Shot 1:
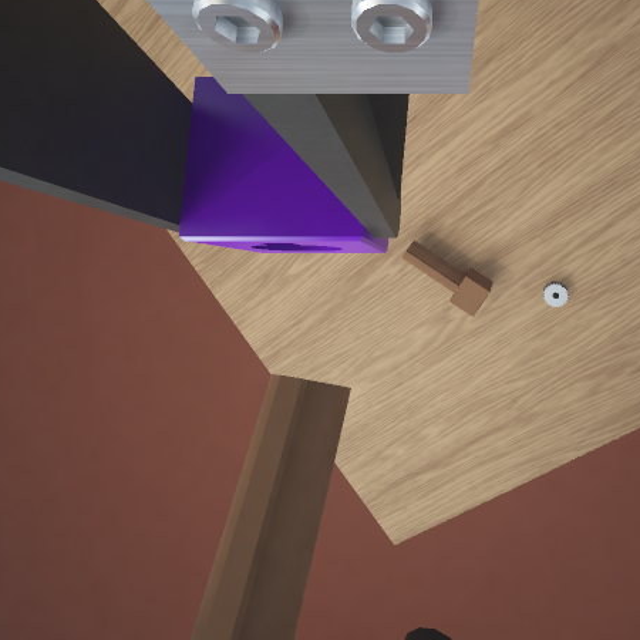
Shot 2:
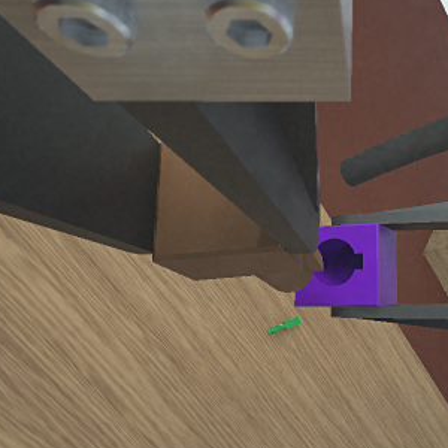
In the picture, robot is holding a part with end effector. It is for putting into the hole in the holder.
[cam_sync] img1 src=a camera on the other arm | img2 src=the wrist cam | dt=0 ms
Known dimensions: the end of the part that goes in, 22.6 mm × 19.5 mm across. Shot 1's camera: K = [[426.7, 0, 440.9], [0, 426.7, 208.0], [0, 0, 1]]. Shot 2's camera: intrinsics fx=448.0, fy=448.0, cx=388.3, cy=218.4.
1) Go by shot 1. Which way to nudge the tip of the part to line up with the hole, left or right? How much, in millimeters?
4.8 mm left

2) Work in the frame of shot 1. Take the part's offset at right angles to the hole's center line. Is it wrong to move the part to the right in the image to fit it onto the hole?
Yes

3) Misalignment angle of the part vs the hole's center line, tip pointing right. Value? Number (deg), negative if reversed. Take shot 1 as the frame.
13

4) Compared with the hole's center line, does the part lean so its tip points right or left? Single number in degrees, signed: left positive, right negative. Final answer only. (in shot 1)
-13

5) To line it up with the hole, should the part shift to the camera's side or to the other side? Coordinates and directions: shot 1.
the camera's side

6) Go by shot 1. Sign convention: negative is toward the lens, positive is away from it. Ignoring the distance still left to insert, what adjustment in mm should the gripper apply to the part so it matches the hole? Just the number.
-4.1

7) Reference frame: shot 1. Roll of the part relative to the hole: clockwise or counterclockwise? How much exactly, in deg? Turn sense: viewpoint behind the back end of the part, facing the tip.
6° counterclockwise

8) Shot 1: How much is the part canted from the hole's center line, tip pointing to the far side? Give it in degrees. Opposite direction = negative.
13

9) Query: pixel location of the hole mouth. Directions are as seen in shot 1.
[298, 248]

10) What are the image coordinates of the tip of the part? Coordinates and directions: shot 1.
[312, 381]

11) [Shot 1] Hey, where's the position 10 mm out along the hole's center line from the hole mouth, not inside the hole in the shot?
[296, 289]

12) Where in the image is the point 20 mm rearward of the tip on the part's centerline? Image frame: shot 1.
[287, 475]

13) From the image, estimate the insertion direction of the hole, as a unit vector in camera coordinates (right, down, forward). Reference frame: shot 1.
[0.00, -0.99, 0.17]

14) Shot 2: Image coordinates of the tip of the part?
[289, 267]

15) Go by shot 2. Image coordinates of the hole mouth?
[333, 262]

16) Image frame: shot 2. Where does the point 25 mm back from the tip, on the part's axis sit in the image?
[275, 251]

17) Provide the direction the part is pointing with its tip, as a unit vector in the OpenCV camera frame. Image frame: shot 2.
[-0.02, 0.30, 0.95]

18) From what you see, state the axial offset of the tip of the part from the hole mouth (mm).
32.2

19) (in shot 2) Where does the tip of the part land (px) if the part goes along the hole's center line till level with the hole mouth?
[322, 269]

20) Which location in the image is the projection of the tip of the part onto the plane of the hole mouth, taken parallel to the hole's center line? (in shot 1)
[318, 249]

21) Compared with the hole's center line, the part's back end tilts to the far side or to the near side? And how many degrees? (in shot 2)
15° to the near side

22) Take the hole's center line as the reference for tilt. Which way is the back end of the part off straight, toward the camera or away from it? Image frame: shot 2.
Toward the camera, by 15°.
